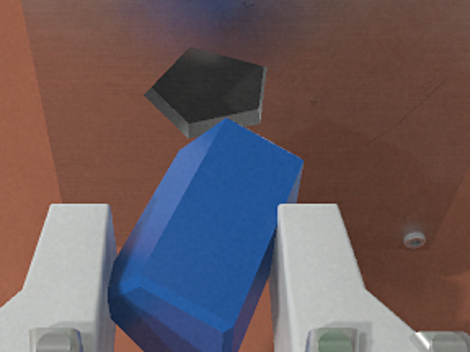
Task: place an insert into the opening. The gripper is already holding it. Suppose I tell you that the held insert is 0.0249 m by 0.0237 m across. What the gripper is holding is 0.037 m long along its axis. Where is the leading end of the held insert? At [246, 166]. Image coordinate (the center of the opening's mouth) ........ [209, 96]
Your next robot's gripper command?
Swing the insert's rear end 22.9° right, pivoting on its leading end. Move the insert 6.6 mm left and 1.8 mm away from the camera. Then push it straight in.
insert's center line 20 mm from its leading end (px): [205, 249]
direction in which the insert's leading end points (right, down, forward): [0.39, -0.69, 0.61]
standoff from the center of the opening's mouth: 21.4 mm
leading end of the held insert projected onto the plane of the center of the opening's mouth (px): [241, 88]
